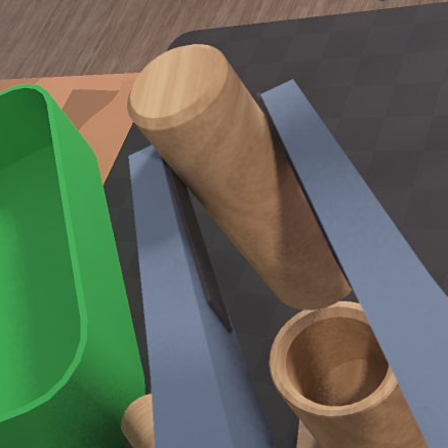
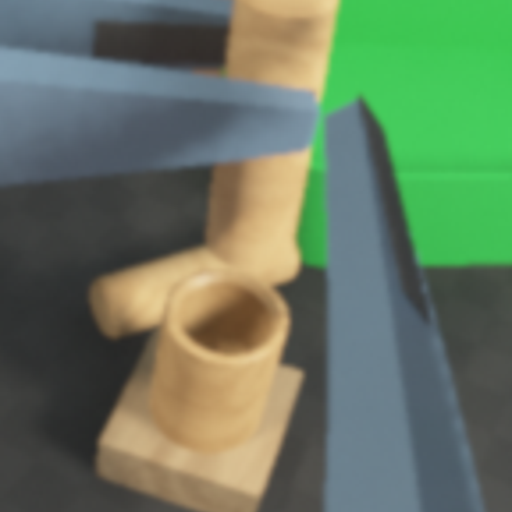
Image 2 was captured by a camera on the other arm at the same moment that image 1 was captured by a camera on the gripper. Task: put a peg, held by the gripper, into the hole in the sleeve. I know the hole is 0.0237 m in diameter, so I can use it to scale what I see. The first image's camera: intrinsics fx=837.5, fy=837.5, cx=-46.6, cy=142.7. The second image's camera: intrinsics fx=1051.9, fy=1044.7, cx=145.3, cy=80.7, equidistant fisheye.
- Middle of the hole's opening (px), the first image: (333, 356)
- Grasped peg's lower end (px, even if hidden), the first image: (316, 274)
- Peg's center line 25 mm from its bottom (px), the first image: (269, 210)
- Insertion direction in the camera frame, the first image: [0.57, 0.63, 0.53]
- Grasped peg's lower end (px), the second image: (248, 245)
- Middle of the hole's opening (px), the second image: (226, 312)
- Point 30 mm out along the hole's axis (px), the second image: (243, 228)
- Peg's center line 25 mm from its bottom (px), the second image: (261, 158)
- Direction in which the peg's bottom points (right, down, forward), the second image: [-0.05, 0.82, 0.57]
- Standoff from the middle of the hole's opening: 32 mm
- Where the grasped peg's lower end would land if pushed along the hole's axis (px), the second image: (228, 334)
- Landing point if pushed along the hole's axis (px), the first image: (362, 347)
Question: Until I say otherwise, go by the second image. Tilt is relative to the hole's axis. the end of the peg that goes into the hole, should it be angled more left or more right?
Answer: left
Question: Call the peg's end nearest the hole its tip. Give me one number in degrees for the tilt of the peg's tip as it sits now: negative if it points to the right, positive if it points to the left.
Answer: -2°
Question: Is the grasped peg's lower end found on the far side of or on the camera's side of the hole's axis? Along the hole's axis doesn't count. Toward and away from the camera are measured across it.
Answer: Camera's side
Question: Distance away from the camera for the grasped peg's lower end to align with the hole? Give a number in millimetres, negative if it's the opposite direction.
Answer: +7
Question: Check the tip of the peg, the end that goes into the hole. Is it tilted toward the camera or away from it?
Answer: Toward the camera
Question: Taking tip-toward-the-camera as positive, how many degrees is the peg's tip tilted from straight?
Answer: 2 degrees
